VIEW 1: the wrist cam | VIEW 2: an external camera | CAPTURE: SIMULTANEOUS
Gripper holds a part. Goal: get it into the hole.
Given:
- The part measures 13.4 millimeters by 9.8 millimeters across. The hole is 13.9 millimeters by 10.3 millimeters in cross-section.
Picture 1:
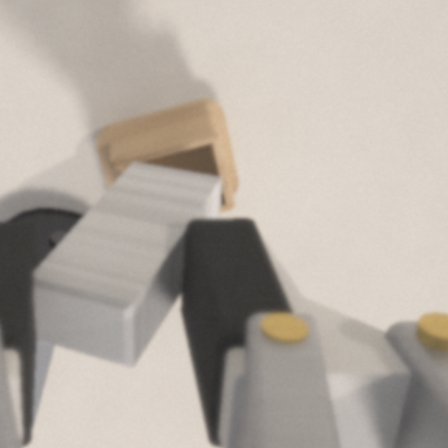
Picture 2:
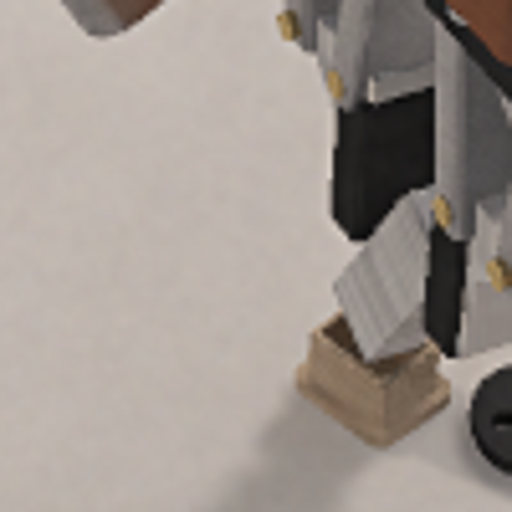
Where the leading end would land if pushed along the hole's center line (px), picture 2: (373, 338)
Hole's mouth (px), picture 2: (374, 338)
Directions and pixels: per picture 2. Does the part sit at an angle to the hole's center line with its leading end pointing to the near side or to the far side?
Far side
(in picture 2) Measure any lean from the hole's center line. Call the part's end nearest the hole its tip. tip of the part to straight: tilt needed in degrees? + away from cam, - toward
-19°
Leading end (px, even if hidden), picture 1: (177, 196)
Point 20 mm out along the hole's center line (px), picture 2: (377, 244)
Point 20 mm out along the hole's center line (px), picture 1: (189, 242)
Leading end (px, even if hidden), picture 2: (374, 318)
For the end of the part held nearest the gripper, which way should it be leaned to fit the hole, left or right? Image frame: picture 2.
left
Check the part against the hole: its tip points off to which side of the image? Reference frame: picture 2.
Left
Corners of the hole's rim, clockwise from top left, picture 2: (318, 331), (366, 299), (430, 345), (382, 378)
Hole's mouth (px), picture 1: (173, 186)
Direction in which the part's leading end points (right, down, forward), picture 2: [-0.28, 0.36, 0.89]
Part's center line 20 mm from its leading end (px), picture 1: (123, 267)
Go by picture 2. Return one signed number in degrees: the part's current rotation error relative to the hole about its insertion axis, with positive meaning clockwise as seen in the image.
15
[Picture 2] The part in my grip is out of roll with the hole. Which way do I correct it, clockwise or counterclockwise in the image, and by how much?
Counterclockwise, by 15°.
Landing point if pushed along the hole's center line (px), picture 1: (174, 186)
